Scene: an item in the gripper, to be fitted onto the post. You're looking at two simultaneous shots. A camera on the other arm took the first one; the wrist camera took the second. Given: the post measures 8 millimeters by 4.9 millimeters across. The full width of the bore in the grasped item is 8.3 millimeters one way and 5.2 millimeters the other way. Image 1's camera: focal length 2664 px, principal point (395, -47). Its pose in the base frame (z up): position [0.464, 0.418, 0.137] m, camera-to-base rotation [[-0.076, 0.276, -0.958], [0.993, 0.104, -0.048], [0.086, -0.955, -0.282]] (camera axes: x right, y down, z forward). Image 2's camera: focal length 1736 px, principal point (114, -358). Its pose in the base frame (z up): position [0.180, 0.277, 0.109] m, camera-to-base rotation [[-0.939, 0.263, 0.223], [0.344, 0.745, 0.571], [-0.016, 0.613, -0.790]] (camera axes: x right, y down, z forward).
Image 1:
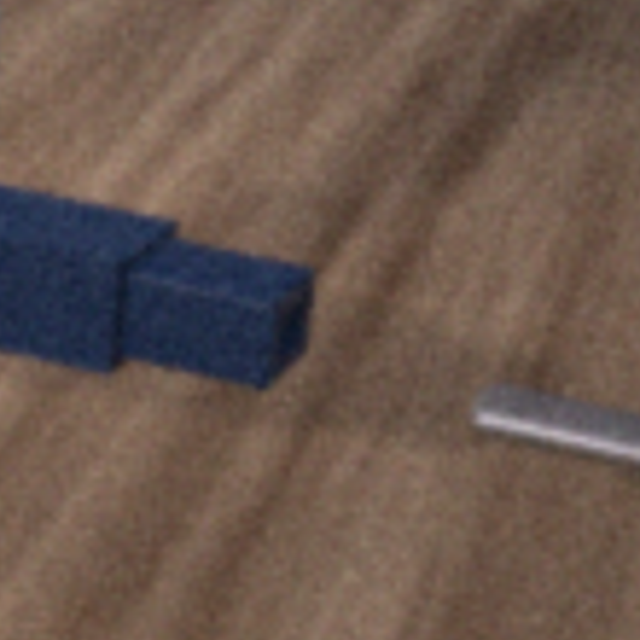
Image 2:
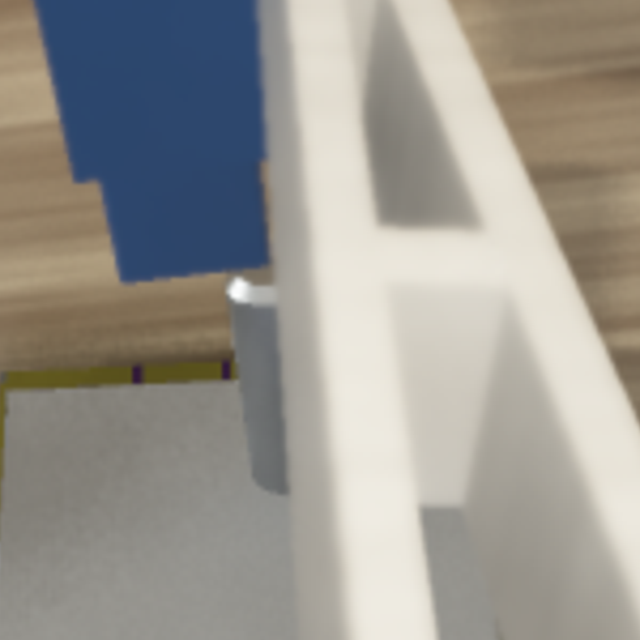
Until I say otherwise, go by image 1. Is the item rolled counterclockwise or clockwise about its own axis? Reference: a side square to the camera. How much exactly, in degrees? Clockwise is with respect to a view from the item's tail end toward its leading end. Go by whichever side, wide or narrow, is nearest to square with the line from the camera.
21 degrees clockwise

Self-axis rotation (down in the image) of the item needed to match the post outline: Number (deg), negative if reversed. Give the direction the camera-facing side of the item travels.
4

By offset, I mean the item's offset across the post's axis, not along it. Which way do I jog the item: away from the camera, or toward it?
away

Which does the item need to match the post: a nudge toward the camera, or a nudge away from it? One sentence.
It needs a nudge away from the camera.

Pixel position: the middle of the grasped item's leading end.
(293, 328)

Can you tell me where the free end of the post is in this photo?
(476, 407)

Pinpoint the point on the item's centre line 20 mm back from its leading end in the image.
(109, 288)

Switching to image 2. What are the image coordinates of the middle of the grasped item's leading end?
(190, 226)

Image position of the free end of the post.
(266, 273)

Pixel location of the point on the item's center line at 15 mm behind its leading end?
(173, 115)

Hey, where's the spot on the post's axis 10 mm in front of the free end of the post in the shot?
(259, 210)

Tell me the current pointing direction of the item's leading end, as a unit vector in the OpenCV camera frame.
[0.12, 0.79, 0.61]

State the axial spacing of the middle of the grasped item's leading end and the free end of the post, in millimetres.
18.3

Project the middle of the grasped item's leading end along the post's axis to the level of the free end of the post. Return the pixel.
(209, 345)

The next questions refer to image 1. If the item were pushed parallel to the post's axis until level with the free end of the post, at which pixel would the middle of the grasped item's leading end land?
(467, 366)
